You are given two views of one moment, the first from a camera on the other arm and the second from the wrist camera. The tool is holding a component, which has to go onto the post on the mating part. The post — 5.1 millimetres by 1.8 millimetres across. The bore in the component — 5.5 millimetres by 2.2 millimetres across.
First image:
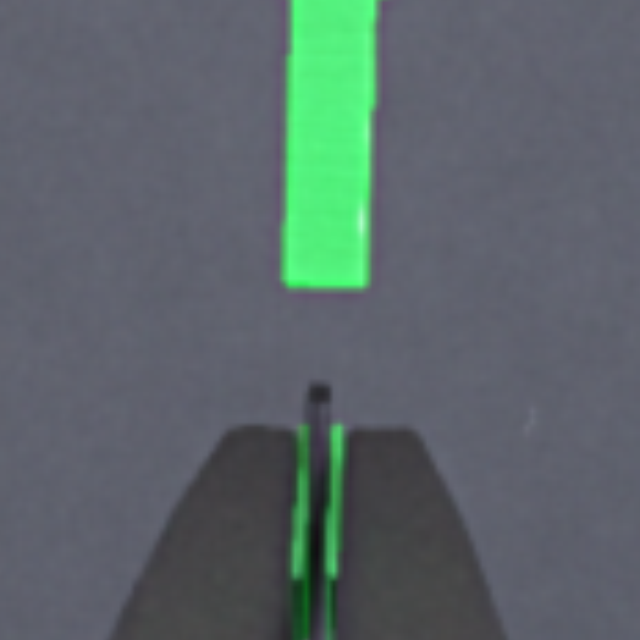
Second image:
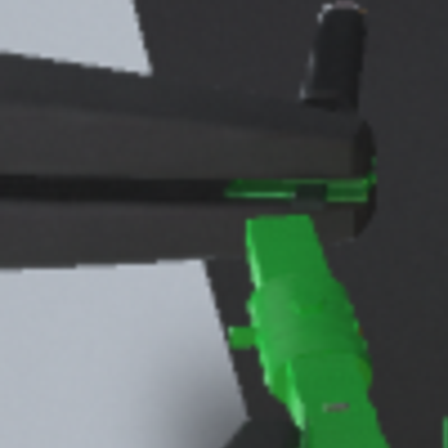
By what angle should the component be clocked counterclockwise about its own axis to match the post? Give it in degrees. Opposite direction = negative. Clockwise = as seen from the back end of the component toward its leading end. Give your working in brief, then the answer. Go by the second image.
Across its leading end, its midline runs from (246, 237) to (310, 232)
Matched to the post, that would run from (246, 237) to (310, 232)
So it's rolled about 0°
Answer: 0
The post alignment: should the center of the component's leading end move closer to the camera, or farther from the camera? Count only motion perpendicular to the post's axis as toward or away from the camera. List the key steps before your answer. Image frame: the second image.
The second image: leading end at (278, 235), post at (308, 205)
The first image: leading end at (325, 282), post at (318, 393)
Let g be the gap along the axis, d the offset away from the second image's camera, and s the offset to the right in the second image
s ≈ -3.4 mm
In the second image it looks 5.0 mm out along the axis: 0.36 g + 0.93 d + 0.02 s = 5.0
In the first image it looks 8.4 mm out along the axis: 0.94 g - 0.09 d + 0.32 s = 8.4
Solving: g = 10.2 mm, d = 1.5 mm
Answer: closer
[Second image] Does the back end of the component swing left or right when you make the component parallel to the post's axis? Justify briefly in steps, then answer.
Leading end at (278, 235)
50 mm back along its center line: (330, 409)
If it were straight, that would be at (240, 401)
The difference has a component of 90.4 px right
At about 8.92 px/mm, that's 90.4 / 8.92 = 10.1 mm
Its back end leans asin(10.1 / 50) = 12° that way, so its leading end points left
Answer: left
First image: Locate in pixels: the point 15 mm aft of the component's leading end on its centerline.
(331, 85)
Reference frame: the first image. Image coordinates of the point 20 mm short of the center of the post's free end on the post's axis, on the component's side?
(317, 147)
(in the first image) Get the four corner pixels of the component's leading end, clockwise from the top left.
(288, 277), (365, 279), (365, 288), (283, 285)
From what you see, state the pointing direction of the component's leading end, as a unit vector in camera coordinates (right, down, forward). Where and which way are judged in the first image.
[-0.03, 0.99, -0.11]
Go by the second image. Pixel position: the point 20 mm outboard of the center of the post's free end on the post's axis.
(298, 256)
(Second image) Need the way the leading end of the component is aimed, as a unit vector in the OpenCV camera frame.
[-0.21, -0.29, 0.93]
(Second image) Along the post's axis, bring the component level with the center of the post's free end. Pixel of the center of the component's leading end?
(284, 209)
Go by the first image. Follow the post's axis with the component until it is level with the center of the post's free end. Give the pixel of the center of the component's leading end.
(326, 409)
